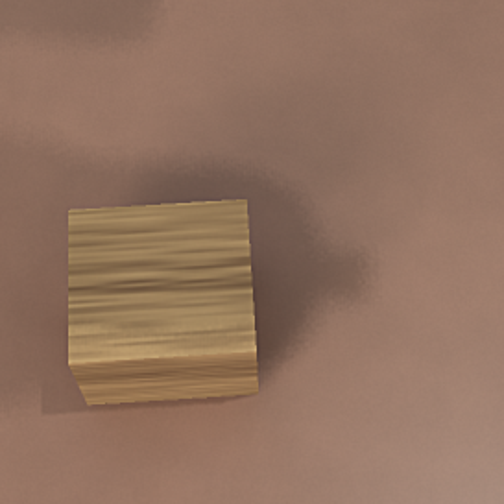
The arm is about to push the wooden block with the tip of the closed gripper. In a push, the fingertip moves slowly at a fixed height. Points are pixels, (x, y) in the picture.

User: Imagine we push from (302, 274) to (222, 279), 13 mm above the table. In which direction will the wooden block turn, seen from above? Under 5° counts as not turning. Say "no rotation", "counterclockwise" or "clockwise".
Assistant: counterclockwise
